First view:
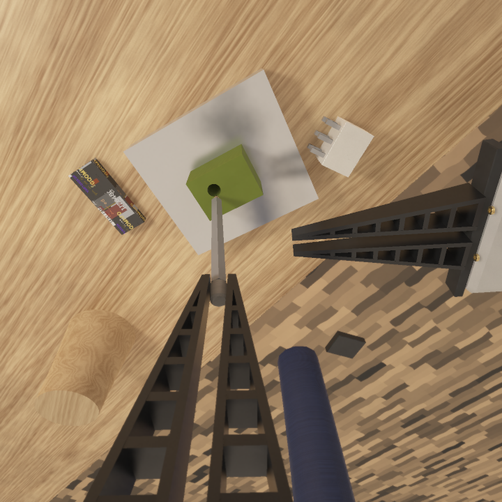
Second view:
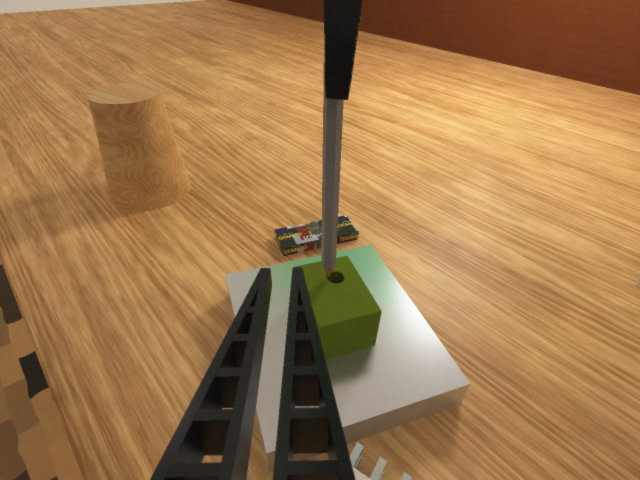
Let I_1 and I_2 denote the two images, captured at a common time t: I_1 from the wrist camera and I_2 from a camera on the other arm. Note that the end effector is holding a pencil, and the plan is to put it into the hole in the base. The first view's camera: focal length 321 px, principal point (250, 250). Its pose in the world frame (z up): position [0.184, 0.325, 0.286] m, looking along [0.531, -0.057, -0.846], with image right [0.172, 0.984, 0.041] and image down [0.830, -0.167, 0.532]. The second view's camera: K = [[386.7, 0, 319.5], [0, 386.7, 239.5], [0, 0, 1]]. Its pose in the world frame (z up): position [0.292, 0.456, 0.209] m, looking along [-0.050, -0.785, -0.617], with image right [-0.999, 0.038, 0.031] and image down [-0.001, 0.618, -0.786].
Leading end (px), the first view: (216, 195)
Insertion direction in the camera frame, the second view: [-0.03, 0.79, 0.62]
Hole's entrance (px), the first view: (214, 190)
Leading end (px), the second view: (328, 278)
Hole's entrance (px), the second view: (335, 277)
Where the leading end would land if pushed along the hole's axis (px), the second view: (328, 278)
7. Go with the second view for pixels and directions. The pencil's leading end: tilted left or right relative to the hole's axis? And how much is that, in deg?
Right, 1 degree
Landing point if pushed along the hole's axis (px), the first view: (216, 195)
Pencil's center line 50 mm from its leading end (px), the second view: (330, 209)
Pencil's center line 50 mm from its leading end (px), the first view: (217, 226)
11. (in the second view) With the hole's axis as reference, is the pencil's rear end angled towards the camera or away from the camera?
Towards
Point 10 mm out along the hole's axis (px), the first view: (213, 195)
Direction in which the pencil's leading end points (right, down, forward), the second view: [-0.01, 0.75, 0.66]
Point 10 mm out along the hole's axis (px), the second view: (336, 264)
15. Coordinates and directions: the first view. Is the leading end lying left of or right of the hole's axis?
Right
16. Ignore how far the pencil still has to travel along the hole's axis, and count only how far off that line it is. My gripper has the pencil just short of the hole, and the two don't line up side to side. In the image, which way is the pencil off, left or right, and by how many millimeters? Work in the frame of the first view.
Right, 2 mm
